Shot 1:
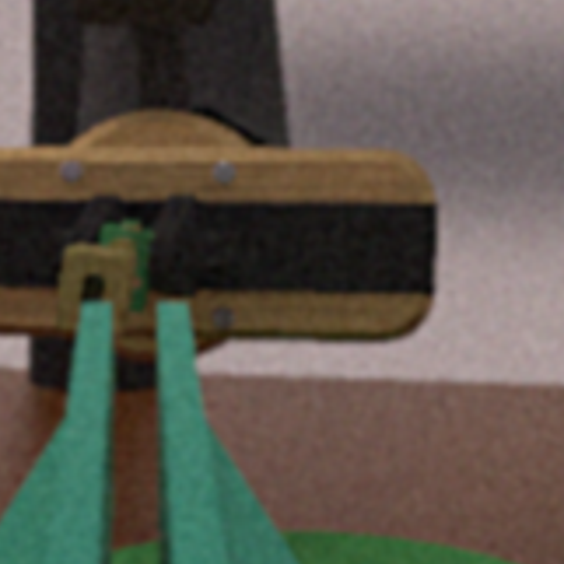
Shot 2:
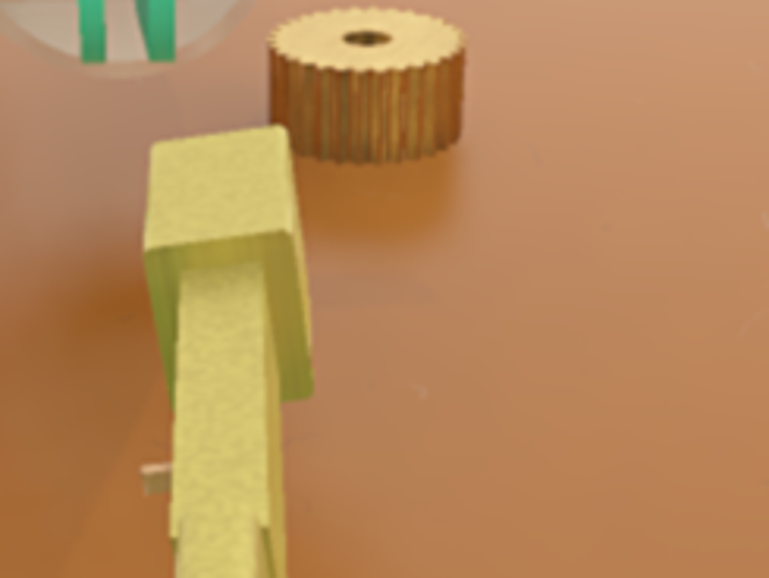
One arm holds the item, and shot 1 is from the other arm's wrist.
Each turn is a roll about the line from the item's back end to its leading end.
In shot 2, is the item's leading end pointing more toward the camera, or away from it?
Away
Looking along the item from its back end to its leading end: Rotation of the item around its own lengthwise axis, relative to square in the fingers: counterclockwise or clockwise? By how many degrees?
7.5° counterclockwise
